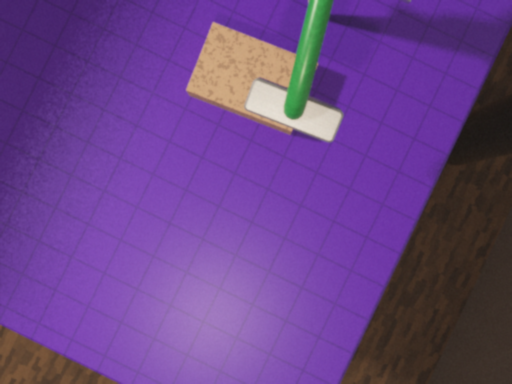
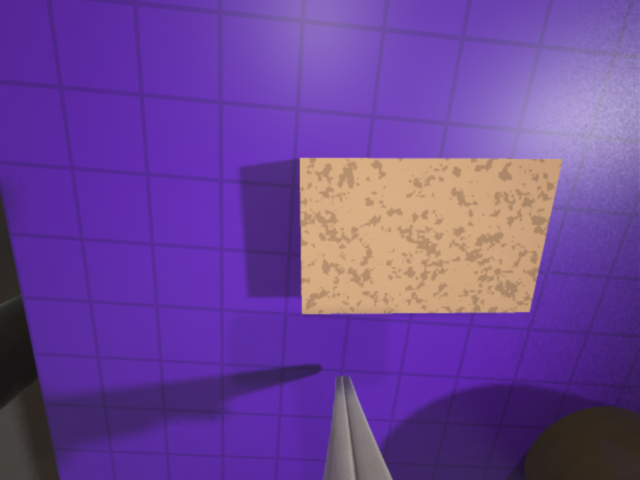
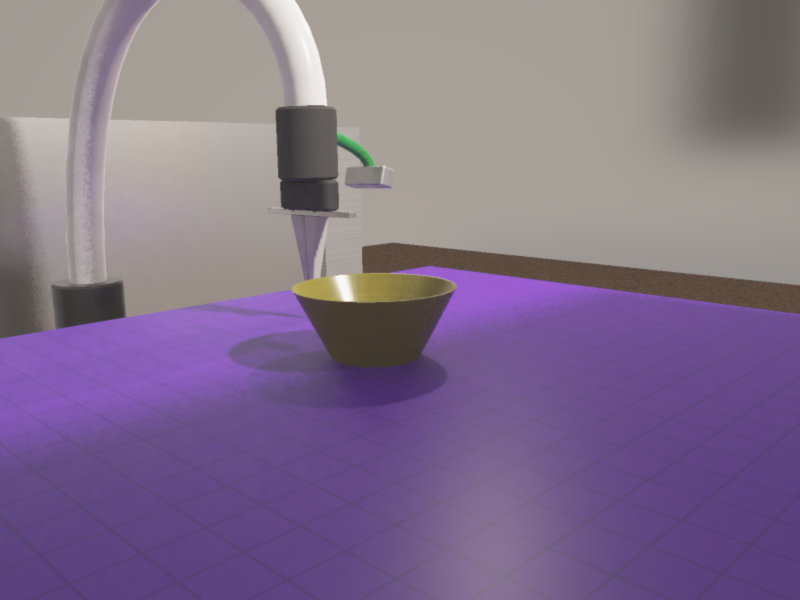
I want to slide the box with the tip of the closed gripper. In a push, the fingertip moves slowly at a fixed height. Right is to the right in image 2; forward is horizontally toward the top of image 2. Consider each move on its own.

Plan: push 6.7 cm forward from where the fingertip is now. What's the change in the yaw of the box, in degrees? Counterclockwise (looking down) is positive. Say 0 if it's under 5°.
-18

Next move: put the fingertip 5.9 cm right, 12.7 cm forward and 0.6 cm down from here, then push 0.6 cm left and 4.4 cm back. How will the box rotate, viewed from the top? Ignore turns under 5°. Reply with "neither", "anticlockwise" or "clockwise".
clockwise

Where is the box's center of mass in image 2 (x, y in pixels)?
(413, 233)
